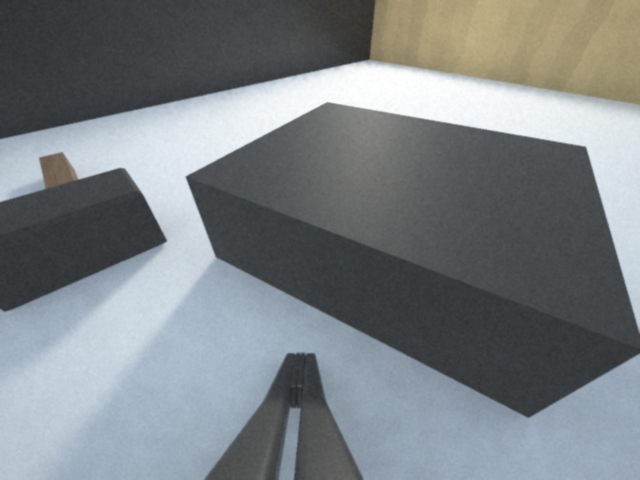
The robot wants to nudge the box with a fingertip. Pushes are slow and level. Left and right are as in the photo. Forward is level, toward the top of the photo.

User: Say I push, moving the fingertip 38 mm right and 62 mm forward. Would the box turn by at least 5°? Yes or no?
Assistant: No

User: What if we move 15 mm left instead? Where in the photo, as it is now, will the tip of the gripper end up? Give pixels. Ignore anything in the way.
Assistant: (273, 361)

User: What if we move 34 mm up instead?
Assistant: (297, 329)

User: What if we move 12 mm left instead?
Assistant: (279, 361)
